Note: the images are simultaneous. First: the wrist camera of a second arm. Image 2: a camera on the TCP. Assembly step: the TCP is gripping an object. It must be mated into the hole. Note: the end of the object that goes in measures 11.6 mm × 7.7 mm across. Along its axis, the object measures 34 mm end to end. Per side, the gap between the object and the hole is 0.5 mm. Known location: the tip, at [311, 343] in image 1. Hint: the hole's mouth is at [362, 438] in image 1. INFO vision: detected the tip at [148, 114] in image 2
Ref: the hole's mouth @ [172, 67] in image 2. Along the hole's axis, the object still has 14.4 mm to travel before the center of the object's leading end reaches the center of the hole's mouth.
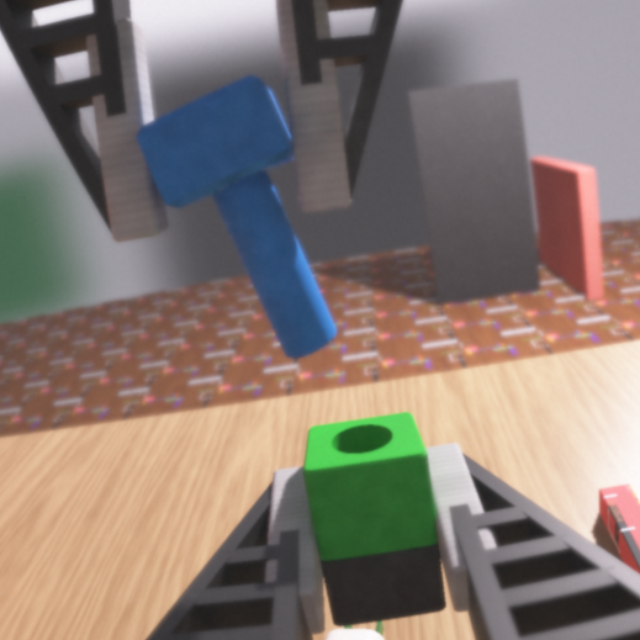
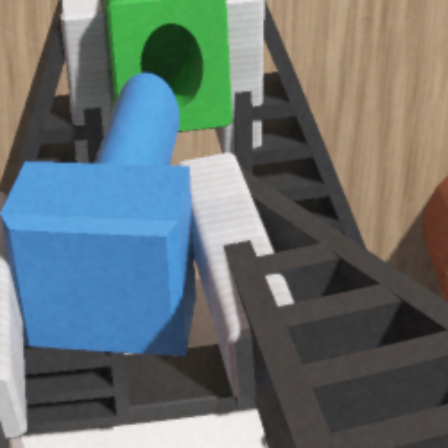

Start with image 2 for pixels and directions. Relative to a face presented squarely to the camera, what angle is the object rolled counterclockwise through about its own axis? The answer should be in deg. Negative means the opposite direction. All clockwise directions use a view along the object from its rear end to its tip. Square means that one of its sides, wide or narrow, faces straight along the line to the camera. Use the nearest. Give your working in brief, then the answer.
Across its tip, its midline runs from [117, 114] to [179, 114]
Square to the camera, that would run from [118, 105] to [178, 123]
So it's rolled about 18° counterclockwise
=> 18
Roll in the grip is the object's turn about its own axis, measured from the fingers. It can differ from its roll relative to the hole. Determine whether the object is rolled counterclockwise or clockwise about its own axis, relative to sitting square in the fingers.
clockwise
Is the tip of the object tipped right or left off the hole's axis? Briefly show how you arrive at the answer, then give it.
Tip at [148, 114]
30 mm back along its center line: [102, 265]
If it were straight, that would be at [181, 238]
The difference has a component of 84.0 px left
At about 10.51 px/mm, that's 84.0 / 10.51 = 8.0 mm
Its rear end leans asin(8.0 / 30) = 15° that way, so its tip points right
=> right
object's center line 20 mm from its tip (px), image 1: [249, 205]
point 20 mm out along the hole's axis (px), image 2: [193, 126]
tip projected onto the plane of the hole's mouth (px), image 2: [137, 72]
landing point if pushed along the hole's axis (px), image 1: [328, 444]
